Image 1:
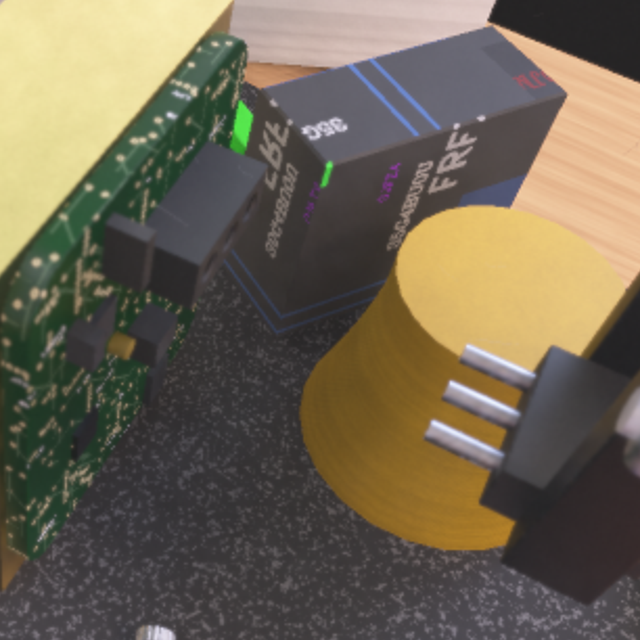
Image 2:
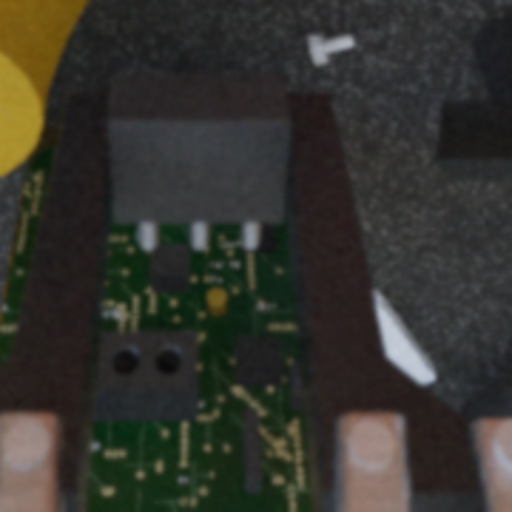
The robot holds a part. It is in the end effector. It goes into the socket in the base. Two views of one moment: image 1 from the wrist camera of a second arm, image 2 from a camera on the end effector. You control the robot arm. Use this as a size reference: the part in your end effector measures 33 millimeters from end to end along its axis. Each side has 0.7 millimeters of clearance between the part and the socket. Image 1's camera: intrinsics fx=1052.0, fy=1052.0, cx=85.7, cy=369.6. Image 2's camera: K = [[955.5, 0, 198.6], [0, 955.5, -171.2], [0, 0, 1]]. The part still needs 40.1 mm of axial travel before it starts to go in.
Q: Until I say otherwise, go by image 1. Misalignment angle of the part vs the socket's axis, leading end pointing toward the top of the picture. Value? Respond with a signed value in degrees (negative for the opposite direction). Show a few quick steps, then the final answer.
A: Leading end at x=445, y=390
10 mm back along its center line: x=513, y=421
If it were straight, that would be at x=513, y=419
The difference has a component of 1.4 px toward the bottom of the picture
At about 7.13 px/mm, that's 1.4 / 7.13 = 0.2 mm
Its tail end leans asin(0.2 / 10) = 1° that way, so its leading end points toward the top of the picture
=> 1
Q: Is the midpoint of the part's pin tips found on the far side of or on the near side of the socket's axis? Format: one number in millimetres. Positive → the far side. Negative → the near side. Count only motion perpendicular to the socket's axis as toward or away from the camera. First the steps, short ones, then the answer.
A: Image 1: leading end at x=445, y=390, socket at x=230, y=236
Image 2: leading end at x=199, y=240, socket at x=125, y=359
Let g be the gap along the axis, d the offset away from image 1's camera, and s the offset downward in image 1
s ≈ 8.5 mm
In image 1 it looks 37.1 mm out along the axis: 0.98 g + 0.19 d = 37.1
In image 2 it looks 14.8 mm out along the axis: 0.47 g + 0.73 d + 0.49 s = 14.8
Solving: g = 40.0 mm, d = -11.2 mm
=> -11.2
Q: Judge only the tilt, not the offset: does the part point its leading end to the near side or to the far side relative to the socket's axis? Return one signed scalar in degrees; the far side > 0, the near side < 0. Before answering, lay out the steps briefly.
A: If it were straight, the part would be seen about 92° from end-on
It's seen about 93° from end-on
Its tail end leans 93 - 92 = 1° to the far side, so its leading end points to the near side
=> -1
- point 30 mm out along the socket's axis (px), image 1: x=405, y=310
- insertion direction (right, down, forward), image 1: [-0.87, -0.42, 0.26]
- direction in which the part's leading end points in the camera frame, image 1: [-0.86, -0.43, 0.25]
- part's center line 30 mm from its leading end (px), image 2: x=199, y=109
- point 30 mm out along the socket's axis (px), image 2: x=116, y=263
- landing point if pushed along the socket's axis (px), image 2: x=200, y=373
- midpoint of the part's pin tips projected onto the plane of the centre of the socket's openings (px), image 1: x=195, y=280
